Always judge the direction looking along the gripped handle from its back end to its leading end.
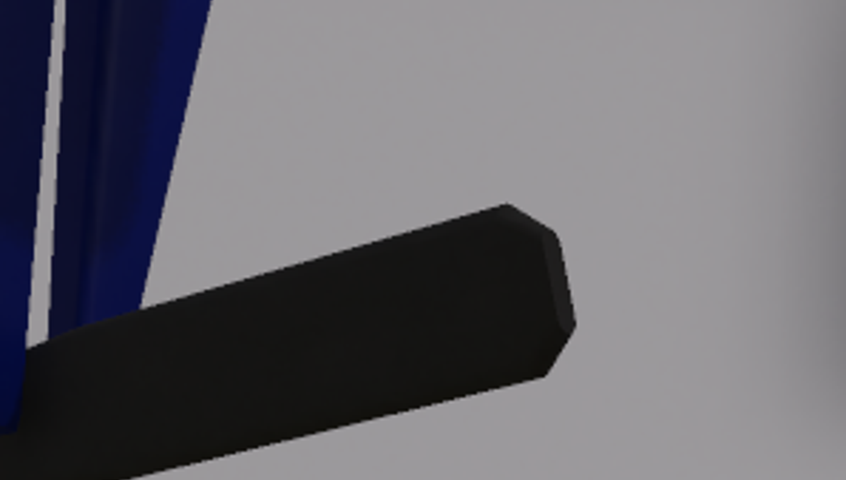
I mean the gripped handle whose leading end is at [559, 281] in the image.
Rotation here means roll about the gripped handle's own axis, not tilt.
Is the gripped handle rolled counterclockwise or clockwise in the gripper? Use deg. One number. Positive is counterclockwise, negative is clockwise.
-15.8

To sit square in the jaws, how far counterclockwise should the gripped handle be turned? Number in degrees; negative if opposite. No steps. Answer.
15.8

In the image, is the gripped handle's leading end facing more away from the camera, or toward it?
Toward
